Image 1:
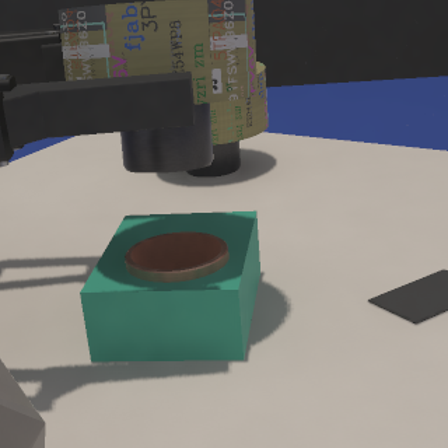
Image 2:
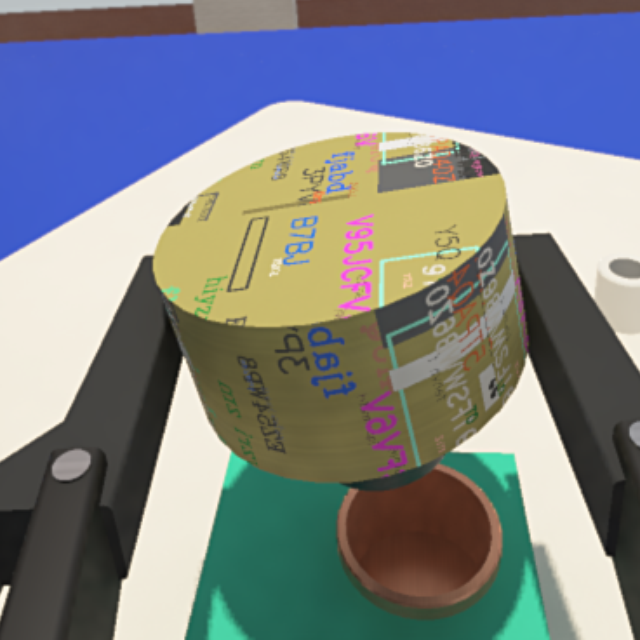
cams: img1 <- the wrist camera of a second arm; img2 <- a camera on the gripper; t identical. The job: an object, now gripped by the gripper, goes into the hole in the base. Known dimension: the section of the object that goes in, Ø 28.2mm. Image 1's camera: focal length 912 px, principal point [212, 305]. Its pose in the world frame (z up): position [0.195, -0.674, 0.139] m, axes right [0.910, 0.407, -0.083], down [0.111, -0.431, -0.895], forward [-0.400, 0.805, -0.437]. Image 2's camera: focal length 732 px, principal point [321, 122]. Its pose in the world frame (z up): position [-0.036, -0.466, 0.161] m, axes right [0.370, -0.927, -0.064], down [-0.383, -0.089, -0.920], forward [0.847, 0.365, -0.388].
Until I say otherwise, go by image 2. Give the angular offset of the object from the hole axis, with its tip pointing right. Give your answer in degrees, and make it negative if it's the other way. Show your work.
Tip at [382, 430]
30 mm back along its center line: [349, 300]
If it were straight, that would be at [376, 298]
The difference has a component of 27.8 px left
At about 5.79 px/mm, that's 27.8 / 5.79 = 4.8 mm
Its top leans asin(4.8 / 30) = 9° that way, so its tip points right
Final answer: +9

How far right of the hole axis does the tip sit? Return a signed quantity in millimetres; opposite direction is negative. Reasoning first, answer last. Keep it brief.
Tip at [382, 430], hole at [417, 525]
Gap along the axis ≈ 26.1 mm
Pushed straight in, it lands at [386, 527]
Its miss has a component of 31.4 px left
Scale that way ≈ 4.98 px/mm
Offset = 31.4 / 4.98 = 6.3 mm
Final answer: -6.3

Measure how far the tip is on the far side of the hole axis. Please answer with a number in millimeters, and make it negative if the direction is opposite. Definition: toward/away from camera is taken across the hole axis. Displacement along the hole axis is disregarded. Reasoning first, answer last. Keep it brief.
Image 2: tip at [382, 430], hole at [417, 525]
Image 1: tip at [168, 166], hole at [176, 250]
Let g be the gap along the axis, d the offset away from image 2's camera, and s the offset to the right in image 2
s ≈ -6.3 mm
In image 2 it looks 15.4 mm out along the axis: 0.62 g + 0.78 d + 0.02 s = 15.4
In image 1 it looks 26.5 mm out along the axis: 0.93 g - 0.07 d - 0.37 s = 26.5
Solving: g = 25.9 mm, d = -0.7 mm
Final answer: -0.7
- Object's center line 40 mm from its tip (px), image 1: [158, 33]
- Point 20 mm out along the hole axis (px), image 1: [169, 191]
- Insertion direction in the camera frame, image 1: [0.08, 0.90, 0.44]
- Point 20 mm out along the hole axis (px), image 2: [416, 451]
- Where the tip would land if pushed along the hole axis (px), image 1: [177, 243]
